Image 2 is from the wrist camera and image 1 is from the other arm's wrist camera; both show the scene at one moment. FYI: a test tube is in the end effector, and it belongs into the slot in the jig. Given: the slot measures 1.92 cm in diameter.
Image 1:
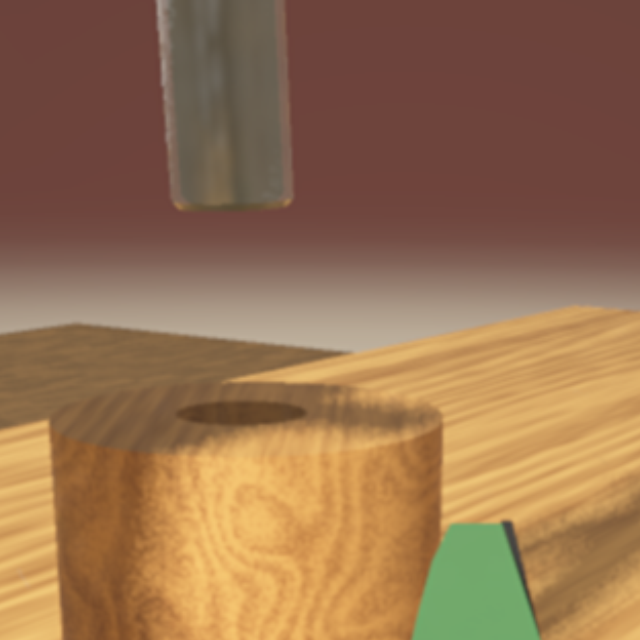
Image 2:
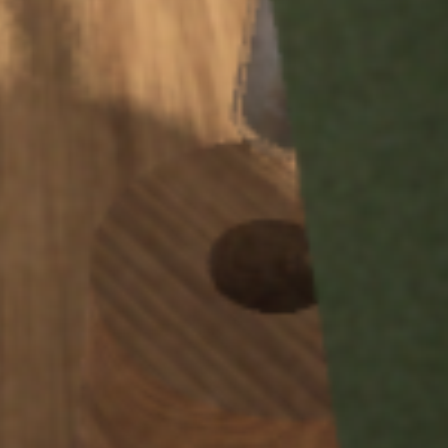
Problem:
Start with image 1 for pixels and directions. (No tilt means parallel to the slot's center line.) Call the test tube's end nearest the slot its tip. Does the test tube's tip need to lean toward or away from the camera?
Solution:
It needs to lean toward the camera.
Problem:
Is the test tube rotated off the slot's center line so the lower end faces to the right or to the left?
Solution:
right
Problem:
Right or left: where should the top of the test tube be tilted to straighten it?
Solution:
right
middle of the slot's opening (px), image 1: [241, 412]
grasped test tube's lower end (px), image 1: [233, 206]
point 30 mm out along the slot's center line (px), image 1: [236, 200]
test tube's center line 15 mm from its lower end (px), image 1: [226, 93]
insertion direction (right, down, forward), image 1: [-0.01, 0.96, 0.29]
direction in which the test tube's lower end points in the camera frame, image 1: [0.02, 0.94, 0.33]
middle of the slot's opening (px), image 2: [272, 265]
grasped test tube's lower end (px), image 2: [293, 119]
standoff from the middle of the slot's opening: 29.2 mm
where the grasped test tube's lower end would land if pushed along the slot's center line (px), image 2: [265, 263]
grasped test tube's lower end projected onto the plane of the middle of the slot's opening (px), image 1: [237, 411]
